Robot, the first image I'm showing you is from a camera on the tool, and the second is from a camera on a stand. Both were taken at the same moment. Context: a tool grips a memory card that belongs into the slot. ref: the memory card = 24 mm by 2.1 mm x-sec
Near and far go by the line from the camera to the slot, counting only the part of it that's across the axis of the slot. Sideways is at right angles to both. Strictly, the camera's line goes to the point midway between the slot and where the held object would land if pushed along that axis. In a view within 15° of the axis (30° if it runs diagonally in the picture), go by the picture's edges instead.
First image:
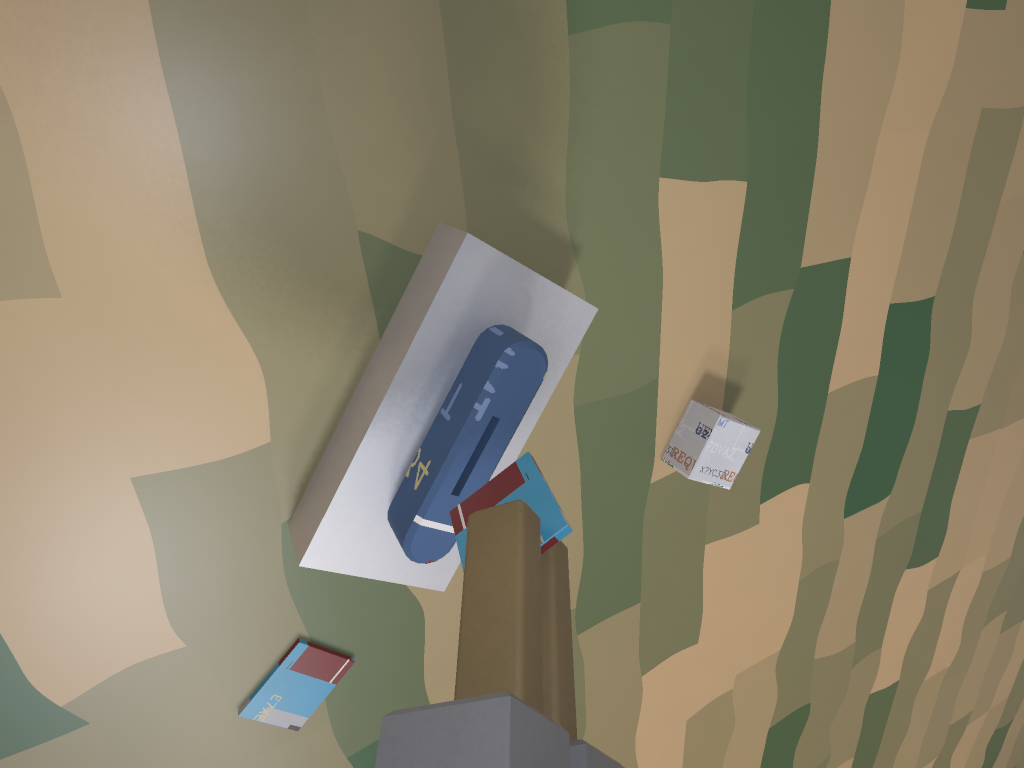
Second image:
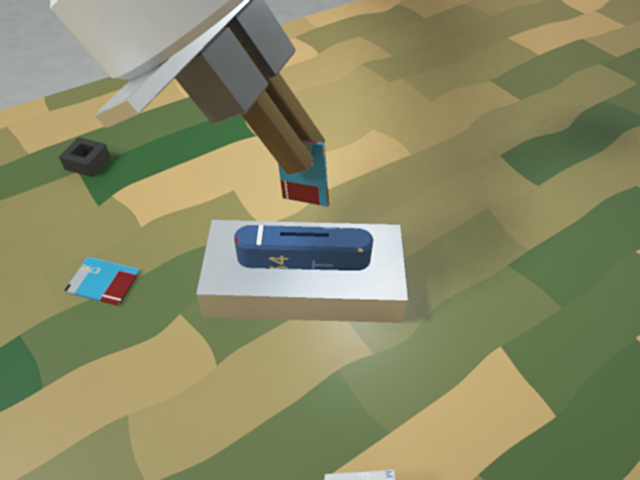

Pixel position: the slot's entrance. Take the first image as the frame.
(475, 456)
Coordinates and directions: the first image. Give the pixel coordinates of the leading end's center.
(491, 483)
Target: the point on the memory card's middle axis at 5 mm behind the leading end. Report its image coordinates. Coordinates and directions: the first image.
(495, 494)
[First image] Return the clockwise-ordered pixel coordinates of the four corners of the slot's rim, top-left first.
(492, 415), (500, 418), (458, 496), (450, 494)
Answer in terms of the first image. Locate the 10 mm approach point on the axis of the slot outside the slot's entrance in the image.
(490, 474)
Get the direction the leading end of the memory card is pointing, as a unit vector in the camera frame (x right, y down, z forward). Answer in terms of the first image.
[-0.22, -0.35, 0.91]
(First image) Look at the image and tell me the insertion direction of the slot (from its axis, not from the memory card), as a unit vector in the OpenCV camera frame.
[-0.45, -0.36, 0.82]
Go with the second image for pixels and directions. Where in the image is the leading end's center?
(305, 201)
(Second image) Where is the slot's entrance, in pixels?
(304, 234)
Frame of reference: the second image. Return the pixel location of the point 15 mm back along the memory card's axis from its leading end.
(302, 174)
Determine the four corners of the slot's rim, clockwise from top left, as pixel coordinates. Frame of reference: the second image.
(279, 231), (329, 233), (329, 237), (279, 235)
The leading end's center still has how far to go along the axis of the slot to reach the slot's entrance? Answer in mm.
18 mm
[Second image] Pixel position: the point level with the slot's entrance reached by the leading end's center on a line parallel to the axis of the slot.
(305, 227)
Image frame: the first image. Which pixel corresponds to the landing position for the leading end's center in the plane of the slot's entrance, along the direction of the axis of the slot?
(462, 450)
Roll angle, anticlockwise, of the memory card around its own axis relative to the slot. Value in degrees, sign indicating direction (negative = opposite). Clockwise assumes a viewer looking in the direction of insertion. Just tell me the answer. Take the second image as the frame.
-23
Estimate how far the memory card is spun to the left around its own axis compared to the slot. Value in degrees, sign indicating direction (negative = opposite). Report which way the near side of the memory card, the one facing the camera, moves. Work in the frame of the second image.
23
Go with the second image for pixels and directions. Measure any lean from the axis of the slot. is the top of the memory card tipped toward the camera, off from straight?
no
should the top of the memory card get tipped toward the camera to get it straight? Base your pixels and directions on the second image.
yes
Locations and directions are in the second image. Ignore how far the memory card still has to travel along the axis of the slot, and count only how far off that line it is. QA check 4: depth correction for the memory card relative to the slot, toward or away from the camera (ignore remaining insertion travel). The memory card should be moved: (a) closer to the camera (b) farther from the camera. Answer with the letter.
a
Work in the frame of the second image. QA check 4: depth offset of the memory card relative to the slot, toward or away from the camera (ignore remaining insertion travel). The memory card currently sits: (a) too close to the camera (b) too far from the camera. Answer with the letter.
b
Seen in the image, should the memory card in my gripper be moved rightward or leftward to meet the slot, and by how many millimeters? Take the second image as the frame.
Leftward, 1 mm
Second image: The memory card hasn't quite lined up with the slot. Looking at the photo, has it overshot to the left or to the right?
It has overshot to the right.
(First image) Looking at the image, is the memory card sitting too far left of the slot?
Yes
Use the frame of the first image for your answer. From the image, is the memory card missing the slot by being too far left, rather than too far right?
Yes
